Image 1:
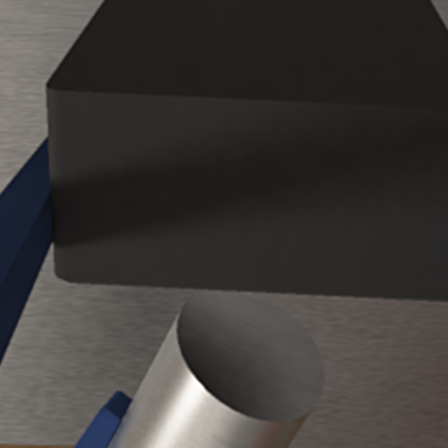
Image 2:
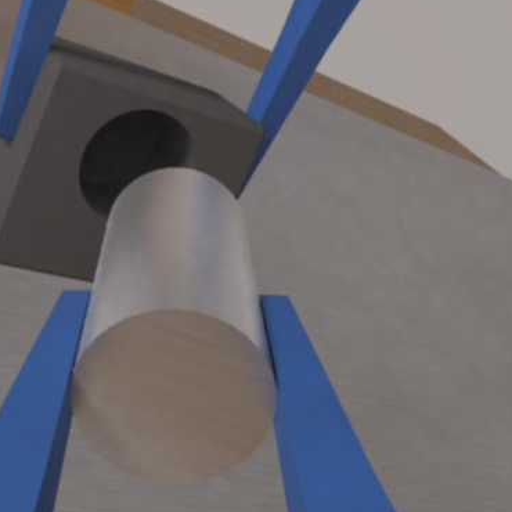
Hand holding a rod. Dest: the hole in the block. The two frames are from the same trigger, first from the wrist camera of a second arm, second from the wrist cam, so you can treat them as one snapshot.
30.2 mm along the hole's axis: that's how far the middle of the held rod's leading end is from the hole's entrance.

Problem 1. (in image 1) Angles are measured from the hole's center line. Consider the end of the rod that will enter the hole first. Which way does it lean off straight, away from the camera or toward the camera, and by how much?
Toward the camera, 5°

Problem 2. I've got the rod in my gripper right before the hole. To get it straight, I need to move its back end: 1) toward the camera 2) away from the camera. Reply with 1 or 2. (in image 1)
1

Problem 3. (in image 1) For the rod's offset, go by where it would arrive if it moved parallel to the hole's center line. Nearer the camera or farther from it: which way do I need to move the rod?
Nearer the camera.

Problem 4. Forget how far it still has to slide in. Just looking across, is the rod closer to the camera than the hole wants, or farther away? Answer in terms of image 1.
farther away

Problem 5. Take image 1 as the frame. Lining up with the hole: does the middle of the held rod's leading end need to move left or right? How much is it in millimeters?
0.1 mm left

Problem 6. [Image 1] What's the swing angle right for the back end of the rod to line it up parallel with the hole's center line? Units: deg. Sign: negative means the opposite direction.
22

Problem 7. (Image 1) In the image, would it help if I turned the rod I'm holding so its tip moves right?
No
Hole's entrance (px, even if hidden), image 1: (256, 225)
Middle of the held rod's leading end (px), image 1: (251, 348)
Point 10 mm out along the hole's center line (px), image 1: (254, 272)
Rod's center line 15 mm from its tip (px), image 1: (221, 399)
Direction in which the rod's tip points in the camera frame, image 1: [0.41, -0.83, -0.37]
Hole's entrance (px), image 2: (138, 168)
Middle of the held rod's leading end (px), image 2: (176, 232)
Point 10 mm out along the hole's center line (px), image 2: (151, 183)
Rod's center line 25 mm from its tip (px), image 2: (175, 283)
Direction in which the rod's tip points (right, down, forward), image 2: [0.04, -0.34, 0.94]
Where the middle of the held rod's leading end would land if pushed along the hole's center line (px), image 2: (133, 181)
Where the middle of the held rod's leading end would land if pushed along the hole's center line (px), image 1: (257, 213)

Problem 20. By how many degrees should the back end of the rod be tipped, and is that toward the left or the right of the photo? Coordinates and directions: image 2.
22°, toward the right.

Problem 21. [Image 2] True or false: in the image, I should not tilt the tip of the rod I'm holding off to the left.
False

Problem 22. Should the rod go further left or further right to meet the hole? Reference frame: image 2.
right

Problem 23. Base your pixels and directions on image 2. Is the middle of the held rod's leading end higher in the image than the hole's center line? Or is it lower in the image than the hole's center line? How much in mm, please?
3.5 mm lower

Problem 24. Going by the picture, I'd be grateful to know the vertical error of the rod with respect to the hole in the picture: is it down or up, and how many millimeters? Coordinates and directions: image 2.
Down, 3.5 mm
